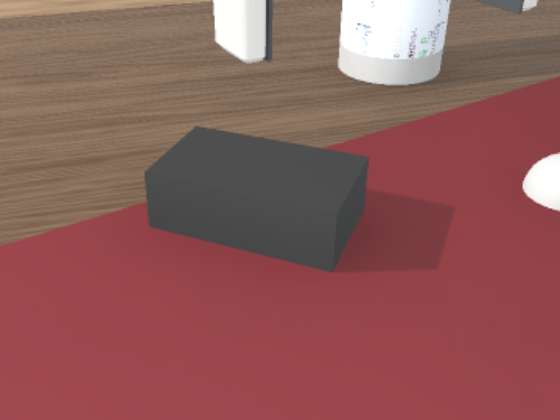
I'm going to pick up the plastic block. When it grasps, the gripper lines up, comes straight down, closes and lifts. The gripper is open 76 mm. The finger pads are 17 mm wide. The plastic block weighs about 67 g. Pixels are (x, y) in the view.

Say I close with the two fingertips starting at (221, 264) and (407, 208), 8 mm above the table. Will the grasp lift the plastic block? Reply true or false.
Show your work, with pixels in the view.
Way in: clear.
The fingers overlap it by 16 mm from their tips.
They meet a corner or a slope.
That's too steep for friction to hold.
Answer: false
